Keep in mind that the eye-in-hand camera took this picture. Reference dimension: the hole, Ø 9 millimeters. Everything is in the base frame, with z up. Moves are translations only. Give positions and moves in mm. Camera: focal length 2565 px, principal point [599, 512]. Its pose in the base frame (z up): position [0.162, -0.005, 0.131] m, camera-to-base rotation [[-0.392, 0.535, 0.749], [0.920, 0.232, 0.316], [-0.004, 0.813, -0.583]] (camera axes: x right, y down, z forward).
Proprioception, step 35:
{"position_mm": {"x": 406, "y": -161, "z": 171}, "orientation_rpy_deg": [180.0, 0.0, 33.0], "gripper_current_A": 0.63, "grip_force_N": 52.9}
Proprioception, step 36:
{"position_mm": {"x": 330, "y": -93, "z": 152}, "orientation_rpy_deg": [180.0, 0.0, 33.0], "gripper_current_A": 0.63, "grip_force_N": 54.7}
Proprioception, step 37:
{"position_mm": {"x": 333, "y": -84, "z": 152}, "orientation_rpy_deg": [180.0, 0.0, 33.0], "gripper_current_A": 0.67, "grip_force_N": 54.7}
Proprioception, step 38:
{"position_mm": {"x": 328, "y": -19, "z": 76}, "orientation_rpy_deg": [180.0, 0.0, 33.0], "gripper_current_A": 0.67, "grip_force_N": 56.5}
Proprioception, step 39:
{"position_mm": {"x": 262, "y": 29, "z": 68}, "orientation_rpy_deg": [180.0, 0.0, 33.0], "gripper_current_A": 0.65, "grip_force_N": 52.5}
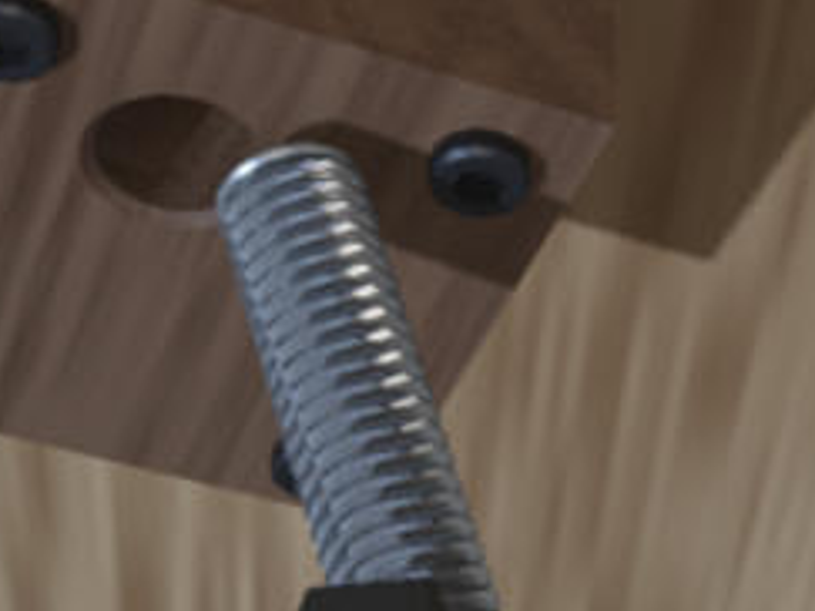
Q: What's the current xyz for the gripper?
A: {"x": 262, "y": 29, "z": 68}
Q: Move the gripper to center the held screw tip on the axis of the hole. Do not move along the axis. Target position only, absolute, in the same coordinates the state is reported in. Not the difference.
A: {"x": 265, "y": 24, "z": 68}
